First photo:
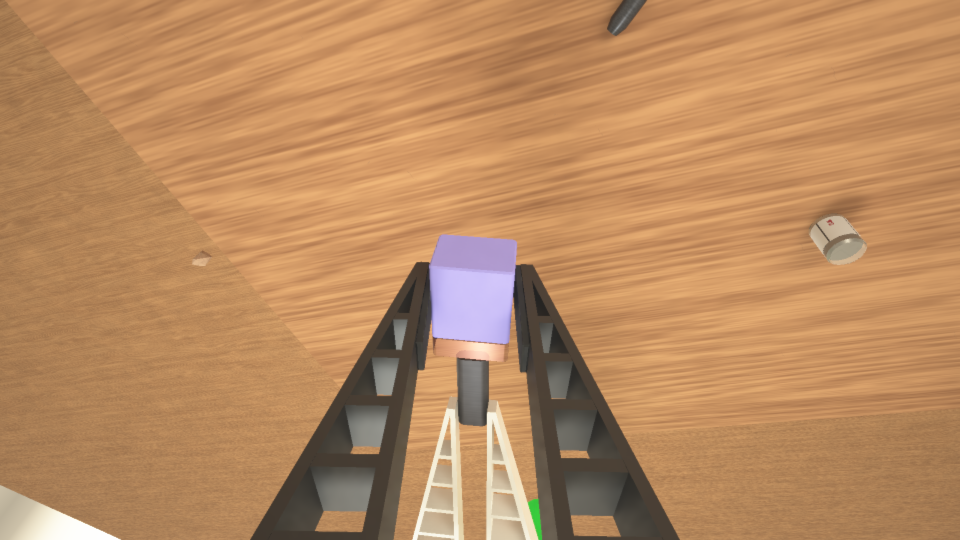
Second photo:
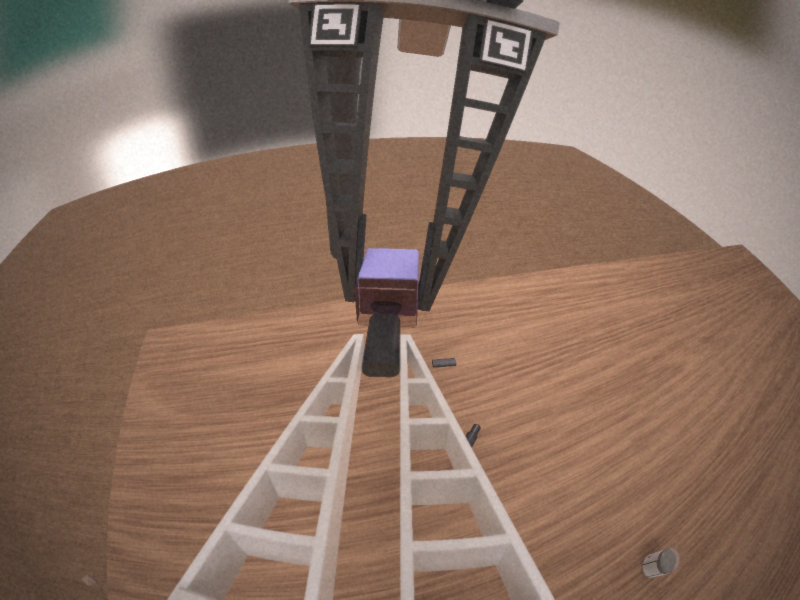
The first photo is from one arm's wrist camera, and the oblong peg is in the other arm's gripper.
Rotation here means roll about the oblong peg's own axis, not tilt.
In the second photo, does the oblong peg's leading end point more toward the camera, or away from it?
away
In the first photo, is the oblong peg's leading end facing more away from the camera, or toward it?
toward
